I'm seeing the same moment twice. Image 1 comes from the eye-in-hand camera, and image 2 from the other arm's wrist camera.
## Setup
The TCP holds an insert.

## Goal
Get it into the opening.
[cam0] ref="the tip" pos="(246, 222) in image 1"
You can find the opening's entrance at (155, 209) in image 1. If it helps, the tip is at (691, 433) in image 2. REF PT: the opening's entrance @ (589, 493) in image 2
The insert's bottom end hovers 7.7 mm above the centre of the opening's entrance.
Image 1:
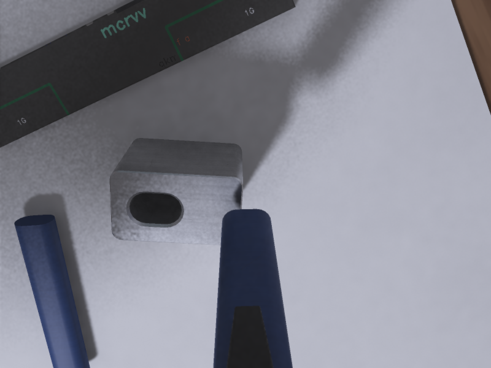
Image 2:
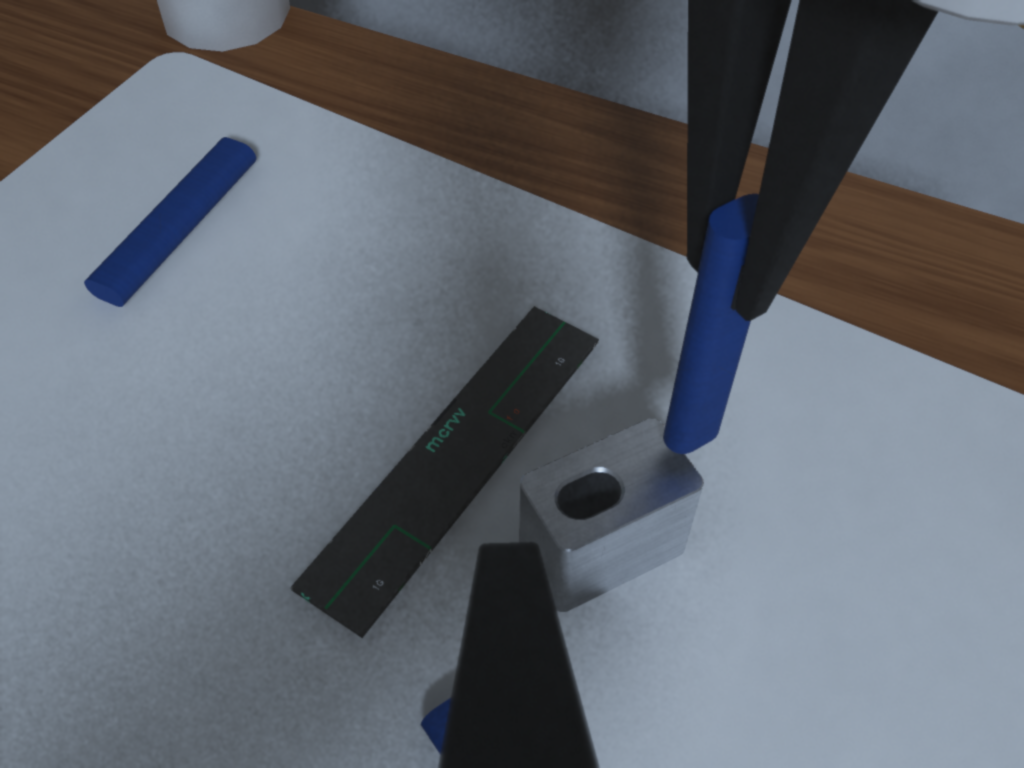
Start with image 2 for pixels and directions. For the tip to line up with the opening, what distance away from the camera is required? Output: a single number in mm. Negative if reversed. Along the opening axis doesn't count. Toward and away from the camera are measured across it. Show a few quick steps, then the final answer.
Image 2: tip at (691, 433), opening at (589, 493)
Image 1: tip at (246, 222), opening at (155, 209)
Let g be the gap along the axis, d the offset away from image 2's camera, and s the offset to the right in image 2
s ≈ 26.8 mm
In image 2 it looks 22.4 mm out along the axis: 0.51 g + 0.86 d - 0.07 s = 22.4
In image 1 it looks -6.6 mm out along the axis: 0.45 g - 0.82 d + 0.35 s = -6.6
Solving: g = 7.7 mm, d = 23.7 mm
Answer: -23.7
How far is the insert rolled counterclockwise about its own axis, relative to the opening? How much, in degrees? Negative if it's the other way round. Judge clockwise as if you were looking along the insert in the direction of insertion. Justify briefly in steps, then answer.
Across its tip, its midline runs from (679, 420) to (702, 446)
Matched to the opening, that would run from (681, 419) to (701, 446)
So it's rolled about 5° counterclockwise
Answer: 5
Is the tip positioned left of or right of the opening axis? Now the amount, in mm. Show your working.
Tip at (691, 433), opening at (589, 493)
Gap along the axis ≈ 7.7 mm
Pushed straight in, it lands at (687, 446)
Its miss has a component of 87.5 px right
Scale that way ≈ 3.26 px/mm
Offset = 87.5 / 3.26 = 26.8 mm
Answer: 26.8 mm right
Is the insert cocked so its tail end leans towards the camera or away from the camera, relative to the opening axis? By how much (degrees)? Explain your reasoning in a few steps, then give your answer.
Tip at (691, 433)
50 mm back along its center line: (716, 330)
If it were straight, that would be at (716, 330)
The difference has a component of 0.0 px away from the camera
At about 2.83 px/mm, that's 0.0 / 2.83 = 0.0 mm
Its tail end leans asin(0.0 / 50) = 0° that way
Answer: 0°
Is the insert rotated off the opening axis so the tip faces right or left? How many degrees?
0°
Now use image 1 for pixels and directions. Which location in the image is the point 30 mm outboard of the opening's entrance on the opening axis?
(141, 248)
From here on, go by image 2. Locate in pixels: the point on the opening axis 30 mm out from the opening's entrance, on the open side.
(596, 439)
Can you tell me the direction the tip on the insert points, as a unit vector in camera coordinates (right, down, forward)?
[0.00, 0.58, 0.81]
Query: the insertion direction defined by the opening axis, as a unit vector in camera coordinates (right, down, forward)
[0.00, 0.58, 0.81]
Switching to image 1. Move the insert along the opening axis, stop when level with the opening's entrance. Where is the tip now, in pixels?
(246, 213)
